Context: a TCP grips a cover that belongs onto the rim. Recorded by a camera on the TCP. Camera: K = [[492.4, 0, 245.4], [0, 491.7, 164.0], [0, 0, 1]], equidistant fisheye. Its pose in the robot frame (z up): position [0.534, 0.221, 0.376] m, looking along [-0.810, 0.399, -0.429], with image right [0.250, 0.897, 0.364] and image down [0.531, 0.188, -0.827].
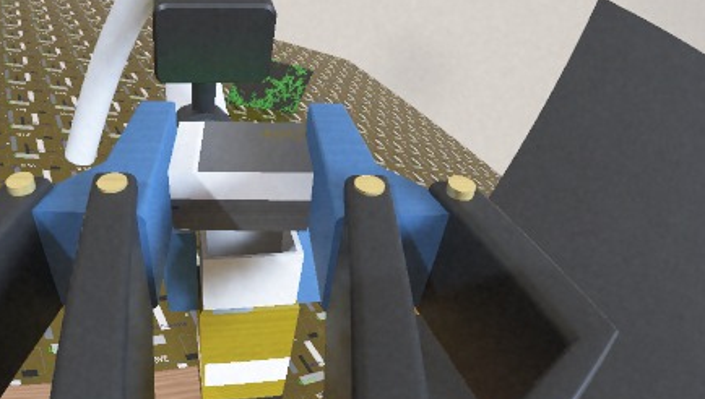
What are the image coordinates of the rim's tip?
(249, 234)
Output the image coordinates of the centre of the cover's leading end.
(240, 202)
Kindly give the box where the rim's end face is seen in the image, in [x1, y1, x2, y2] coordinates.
[198, 212, 304, 260]
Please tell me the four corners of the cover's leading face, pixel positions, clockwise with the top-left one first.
(183, 175), (298, 177), (307, 231), (173, 230)
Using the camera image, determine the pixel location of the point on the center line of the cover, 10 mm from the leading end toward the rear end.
(241, 164)
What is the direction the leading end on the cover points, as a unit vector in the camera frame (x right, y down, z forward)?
[-0.01, 0.84, 0.54]
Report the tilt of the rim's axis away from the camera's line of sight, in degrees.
49°
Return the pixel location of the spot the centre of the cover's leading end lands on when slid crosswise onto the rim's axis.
(251, 200)
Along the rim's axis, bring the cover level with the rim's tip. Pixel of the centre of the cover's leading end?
(238, 236)
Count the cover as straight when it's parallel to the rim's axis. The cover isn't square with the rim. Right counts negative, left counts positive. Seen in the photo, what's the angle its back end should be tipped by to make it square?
-2°
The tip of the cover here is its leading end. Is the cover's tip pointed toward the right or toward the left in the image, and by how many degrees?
Toward the right, 2°
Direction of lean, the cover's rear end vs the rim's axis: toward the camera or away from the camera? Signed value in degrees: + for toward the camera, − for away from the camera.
0
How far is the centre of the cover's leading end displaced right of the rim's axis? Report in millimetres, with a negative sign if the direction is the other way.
-2.4
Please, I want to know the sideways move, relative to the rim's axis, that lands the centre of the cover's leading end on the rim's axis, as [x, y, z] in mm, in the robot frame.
[-0.1, 2.4, 0.8]
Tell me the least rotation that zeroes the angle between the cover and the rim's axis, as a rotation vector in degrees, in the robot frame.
[-2, 0, 0]
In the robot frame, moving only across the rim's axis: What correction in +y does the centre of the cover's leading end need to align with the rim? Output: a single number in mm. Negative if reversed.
2.4
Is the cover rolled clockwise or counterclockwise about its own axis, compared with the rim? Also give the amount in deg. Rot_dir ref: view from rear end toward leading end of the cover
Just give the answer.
Clockwise, 8°
